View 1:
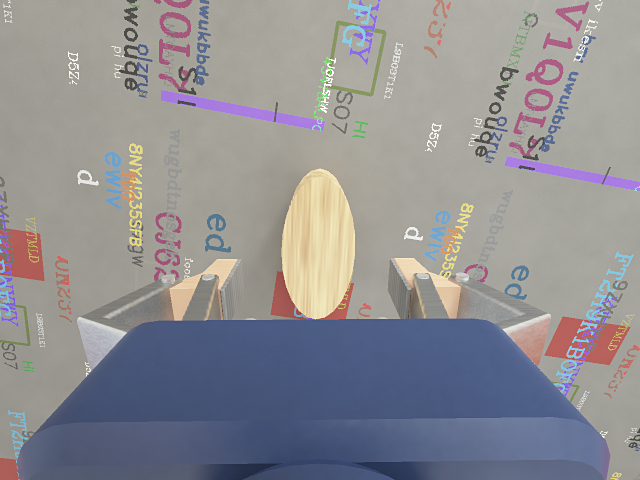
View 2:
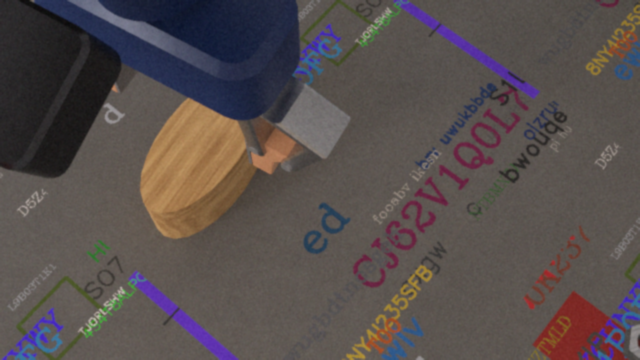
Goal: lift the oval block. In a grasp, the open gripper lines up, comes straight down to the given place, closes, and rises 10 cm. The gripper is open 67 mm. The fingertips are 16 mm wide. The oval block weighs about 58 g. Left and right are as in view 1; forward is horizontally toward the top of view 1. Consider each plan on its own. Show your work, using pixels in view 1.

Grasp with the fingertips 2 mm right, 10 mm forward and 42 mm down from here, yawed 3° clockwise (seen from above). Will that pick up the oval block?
Open fingertips: (260, 225) and (378, 231)
Their height above the table: 26 mm
Way in: clear.
The fingers overlap it by 10 mm from their tips.
Width at the pads: 39 mm
Once gripped, the pads press on it head-on.
Weight: about 58 g
Center of mass: (318, 242), 11 mm horizontally from the middle of where it's gripped
The pads can hold that.
Answer: Yes.

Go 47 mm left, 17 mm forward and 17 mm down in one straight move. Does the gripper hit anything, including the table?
Path of the gripper's tip: (316, 274) to (220, 228)
Height above the table: 68 mm to 51 mm
Nothing is in the way.
Answer: No

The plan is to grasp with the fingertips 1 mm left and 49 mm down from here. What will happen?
Open fingertips: (259, 241) and (370, 240)
Their height above the table: 19 mm
Way in: clear.
The fingers overlap it by 18 mm from their tips.
Width at the pads: 40 mm
Once gripped, the pads press on it head-on.
Weight: about 58 g
Center of mass: (318, 242), 1 mm horizontally from the middle of where it's gripped
The pads can hold that.
Answer: It's held firmly, and lifts cleanly.

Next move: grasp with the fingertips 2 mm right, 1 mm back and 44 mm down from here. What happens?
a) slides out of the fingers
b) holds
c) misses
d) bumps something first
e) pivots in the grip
Open fingertips: (262, 244) and (376, 244)
Their height above the table: 24 mm
Way in: clear.
The fingers overlap it by 13 mm from their tips.
Width at the pads: 39 mm
Once gripped, the pads press on it head-on.
Weight: about 58 g
Center of mass: (318, 242), 0 mm horizontally from the middle of where it's gripped
The pads can hold that.
Answer: b

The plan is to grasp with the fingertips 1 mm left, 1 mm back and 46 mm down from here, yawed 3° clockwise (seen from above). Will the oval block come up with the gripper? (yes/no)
Open fingertips: (257, 242) and (370, 246)
Their height above the table: 22 mm
Way in: clear.
The fingers overlap it by 14 mm from their tips.
Width at the pads: 39 mm
Once gripped, the pads press on it head-on.
Weight: about 58 g
Center of mass: (318, 242), 0 mm horizontally from the middle of where it's gripped
The pads can hold that.
Answer: yes
